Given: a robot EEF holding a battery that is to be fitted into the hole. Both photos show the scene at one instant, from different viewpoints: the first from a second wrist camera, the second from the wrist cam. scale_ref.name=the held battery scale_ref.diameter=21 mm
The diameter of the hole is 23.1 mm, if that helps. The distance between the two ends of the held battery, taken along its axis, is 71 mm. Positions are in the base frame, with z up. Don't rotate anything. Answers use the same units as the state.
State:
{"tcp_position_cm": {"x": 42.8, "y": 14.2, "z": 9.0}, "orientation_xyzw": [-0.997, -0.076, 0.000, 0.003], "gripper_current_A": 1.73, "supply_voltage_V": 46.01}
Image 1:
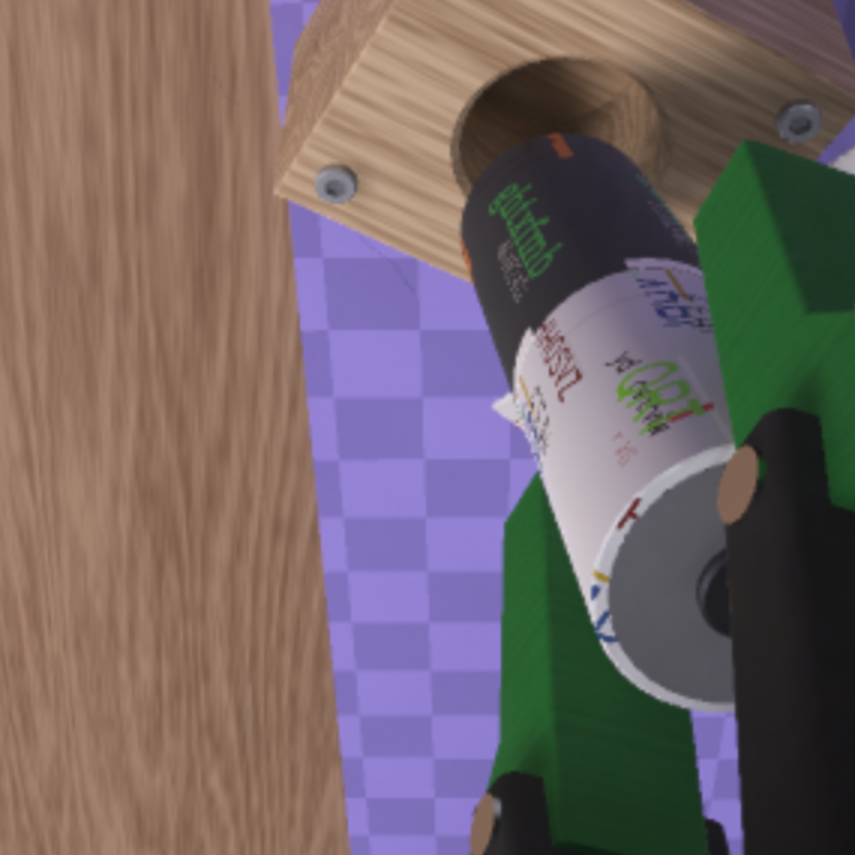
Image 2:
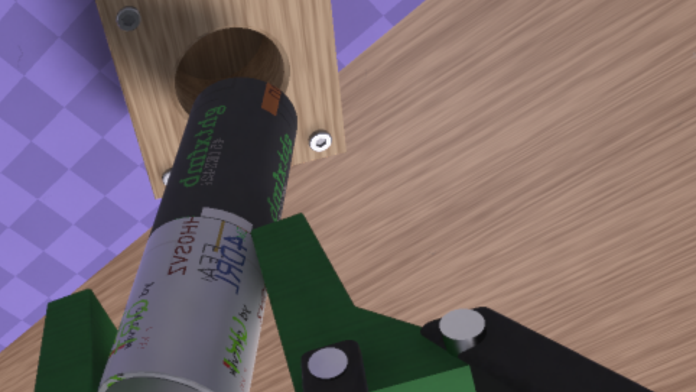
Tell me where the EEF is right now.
{"x": 42.8, "y": 14.2, "z": 9.0}
